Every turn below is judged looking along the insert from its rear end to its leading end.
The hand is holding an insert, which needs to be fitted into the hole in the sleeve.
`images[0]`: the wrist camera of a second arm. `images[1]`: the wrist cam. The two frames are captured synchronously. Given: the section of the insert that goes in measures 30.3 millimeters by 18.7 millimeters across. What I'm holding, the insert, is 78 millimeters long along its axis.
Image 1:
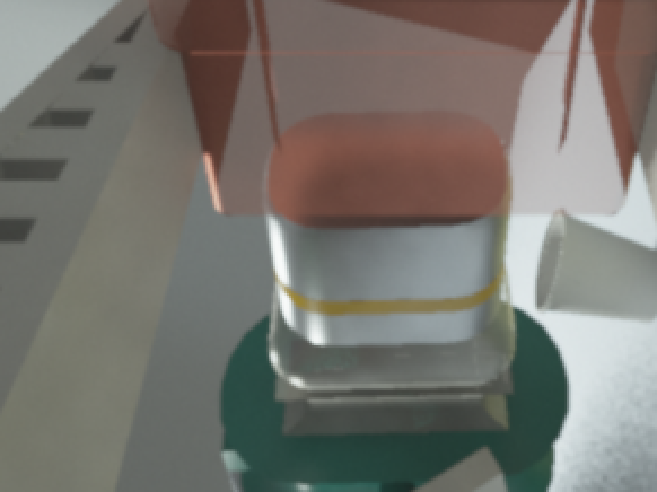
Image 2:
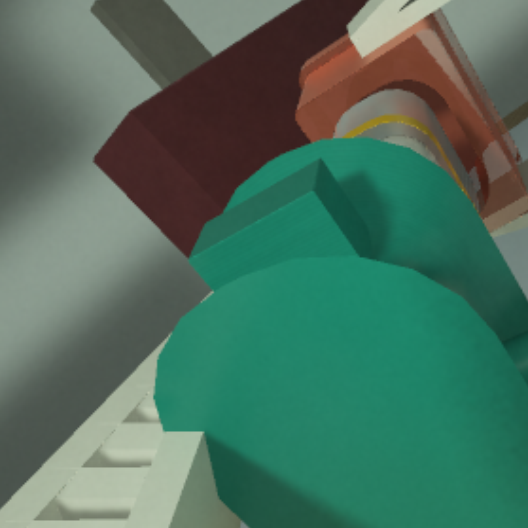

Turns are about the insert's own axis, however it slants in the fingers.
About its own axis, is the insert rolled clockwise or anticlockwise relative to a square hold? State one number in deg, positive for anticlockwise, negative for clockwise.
28.9

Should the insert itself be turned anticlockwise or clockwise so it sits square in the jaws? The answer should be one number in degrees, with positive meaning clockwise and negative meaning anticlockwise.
28.9
